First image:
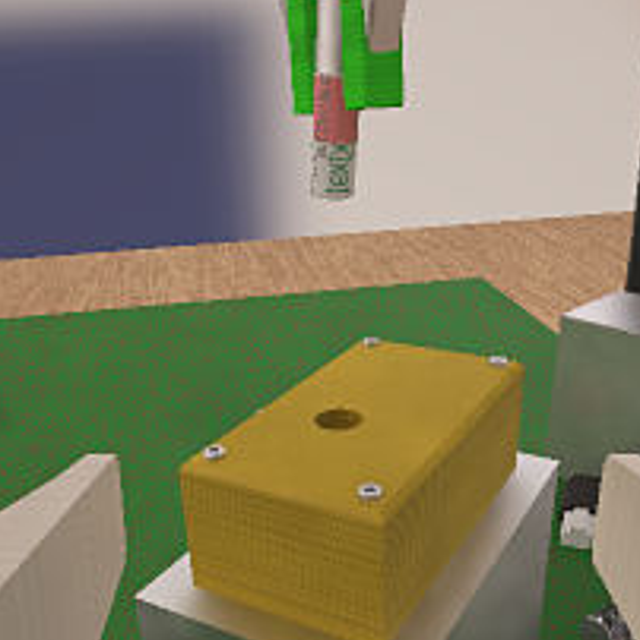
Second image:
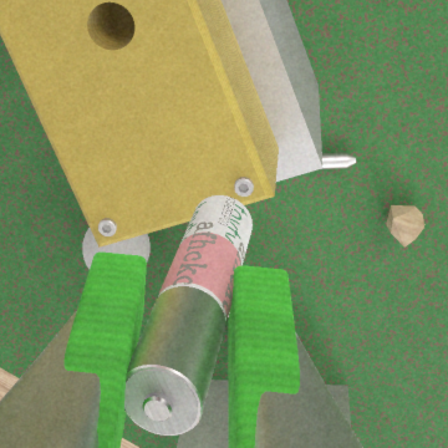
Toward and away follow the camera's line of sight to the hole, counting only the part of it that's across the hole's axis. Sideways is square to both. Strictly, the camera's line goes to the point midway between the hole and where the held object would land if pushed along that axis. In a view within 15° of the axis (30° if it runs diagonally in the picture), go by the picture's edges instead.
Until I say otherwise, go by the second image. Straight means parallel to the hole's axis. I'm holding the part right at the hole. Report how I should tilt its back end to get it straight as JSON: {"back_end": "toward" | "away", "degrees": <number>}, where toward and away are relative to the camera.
{"back_end": "toward", "degrees": 4}
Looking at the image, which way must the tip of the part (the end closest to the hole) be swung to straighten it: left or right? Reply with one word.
left
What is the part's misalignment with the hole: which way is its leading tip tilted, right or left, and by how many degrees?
Right, 2 degrees
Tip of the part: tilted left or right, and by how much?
Right by 2°
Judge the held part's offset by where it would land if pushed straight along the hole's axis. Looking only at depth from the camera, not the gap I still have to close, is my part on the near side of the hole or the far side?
It's on the far side.
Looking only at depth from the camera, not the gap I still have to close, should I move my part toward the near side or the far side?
Toward the near side.
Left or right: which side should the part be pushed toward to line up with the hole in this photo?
left
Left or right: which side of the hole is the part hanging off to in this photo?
right
